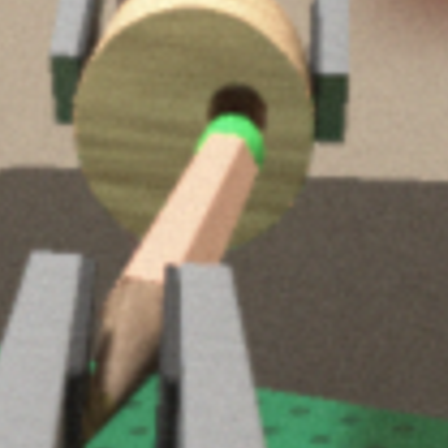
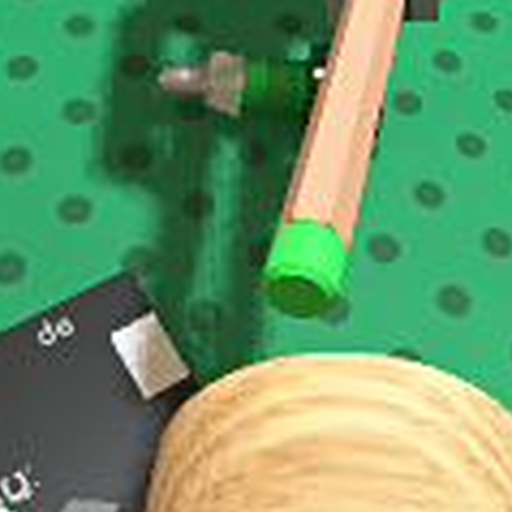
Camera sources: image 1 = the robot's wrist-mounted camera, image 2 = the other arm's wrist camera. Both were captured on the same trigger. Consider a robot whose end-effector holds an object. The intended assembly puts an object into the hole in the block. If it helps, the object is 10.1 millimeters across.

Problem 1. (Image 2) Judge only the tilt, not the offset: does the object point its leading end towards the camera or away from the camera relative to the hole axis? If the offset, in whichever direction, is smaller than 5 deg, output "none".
none
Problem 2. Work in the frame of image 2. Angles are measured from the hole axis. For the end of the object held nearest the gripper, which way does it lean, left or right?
right
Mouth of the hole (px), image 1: (237, 114)
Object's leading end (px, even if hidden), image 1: (234, 148)
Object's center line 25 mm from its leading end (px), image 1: (207, 199)
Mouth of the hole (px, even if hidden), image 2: (278, 463)
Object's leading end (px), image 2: (297, 296)
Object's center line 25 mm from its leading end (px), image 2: (333, 157)
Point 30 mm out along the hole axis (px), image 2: (303, 258)
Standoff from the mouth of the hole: 2.2 cm
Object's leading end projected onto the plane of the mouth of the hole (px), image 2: (278, 454)
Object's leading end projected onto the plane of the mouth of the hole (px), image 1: (238, 105)
